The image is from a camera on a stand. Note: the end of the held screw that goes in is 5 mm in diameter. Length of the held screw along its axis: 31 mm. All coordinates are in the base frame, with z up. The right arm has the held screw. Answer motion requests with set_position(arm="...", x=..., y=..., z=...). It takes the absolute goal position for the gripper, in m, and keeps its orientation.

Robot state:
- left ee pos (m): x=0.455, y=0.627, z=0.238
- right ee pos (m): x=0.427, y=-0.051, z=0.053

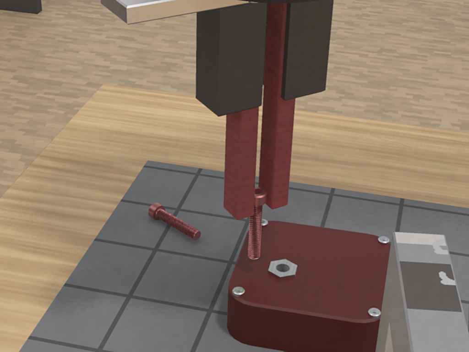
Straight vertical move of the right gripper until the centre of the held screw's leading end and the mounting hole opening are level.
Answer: set_position(arm="right", x=0.427, y=-0.051, z=0.047)
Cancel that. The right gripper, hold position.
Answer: set_position(arm="right", x=0.427, y=-0.051, z=0.053)
